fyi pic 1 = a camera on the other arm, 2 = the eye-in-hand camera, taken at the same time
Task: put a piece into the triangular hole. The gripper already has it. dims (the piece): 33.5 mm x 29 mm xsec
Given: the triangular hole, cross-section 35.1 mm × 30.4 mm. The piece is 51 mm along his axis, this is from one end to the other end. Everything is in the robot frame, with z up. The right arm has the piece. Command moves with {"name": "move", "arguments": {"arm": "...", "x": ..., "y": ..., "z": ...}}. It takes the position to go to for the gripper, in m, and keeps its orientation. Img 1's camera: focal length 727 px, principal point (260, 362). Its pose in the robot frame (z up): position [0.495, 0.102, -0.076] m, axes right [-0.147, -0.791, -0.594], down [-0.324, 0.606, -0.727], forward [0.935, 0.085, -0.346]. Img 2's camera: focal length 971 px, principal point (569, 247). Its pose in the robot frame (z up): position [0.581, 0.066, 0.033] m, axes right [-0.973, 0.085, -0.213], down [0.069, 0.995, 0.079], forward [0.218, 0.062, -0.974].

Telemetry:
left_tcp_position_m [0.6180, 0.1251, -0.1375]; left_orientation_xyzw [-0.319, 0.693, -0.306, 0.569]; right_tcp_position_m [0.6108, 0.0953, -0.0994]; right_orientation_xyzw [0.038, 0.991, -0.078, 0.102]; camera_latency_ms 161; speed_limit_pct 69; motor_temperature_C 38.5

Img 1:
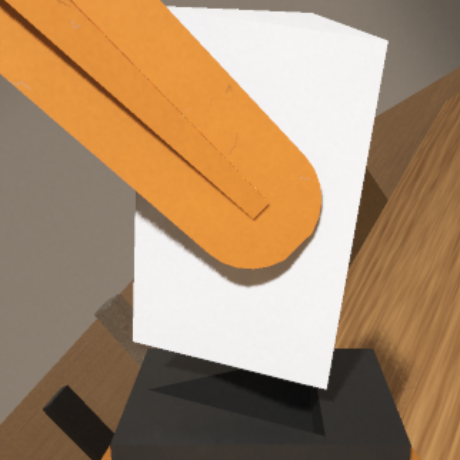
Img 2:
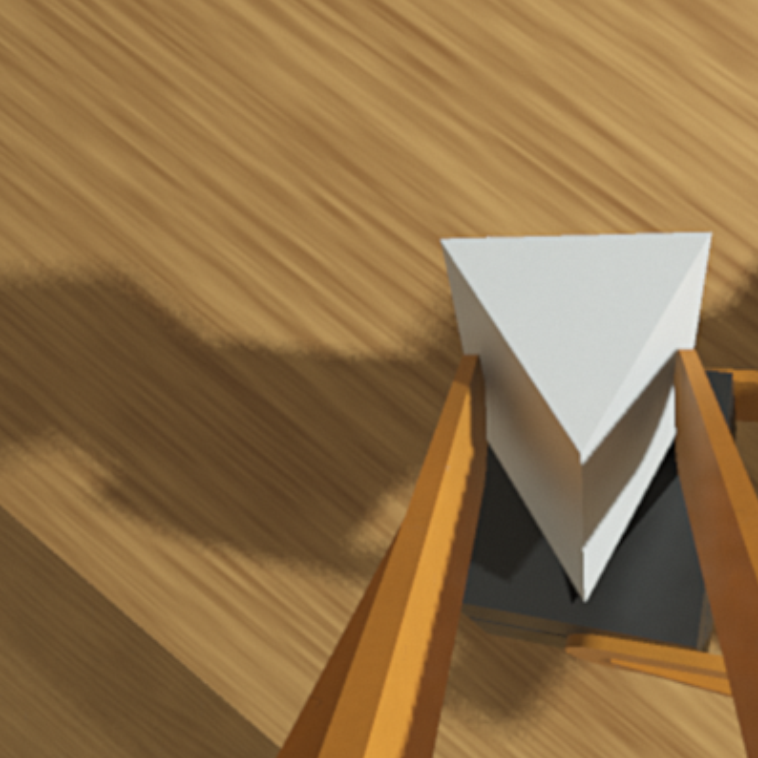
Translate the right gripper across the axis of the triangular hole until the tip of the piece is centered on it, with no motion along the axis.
{"name": "move", "arguments": {"arm": "right", "x": 0.6100, "y": 0.0932, "z": -0.1010}}
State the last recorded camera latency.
161 ms
